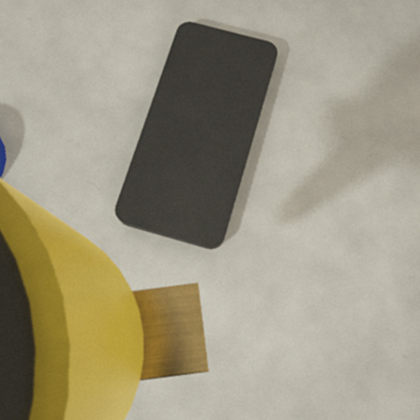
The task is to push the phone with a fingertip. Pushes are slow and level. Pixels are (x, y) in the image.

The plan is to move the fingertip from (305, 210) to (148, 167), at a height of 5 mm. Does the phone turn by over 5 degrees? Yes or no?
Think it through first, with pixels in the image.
In the image, it goes mostly left.
The center of mass is at (199, 130).
The push's line passes below the center of mass.
Pushing left, below the center of mass, turns it clockwise.
Answer: Yes
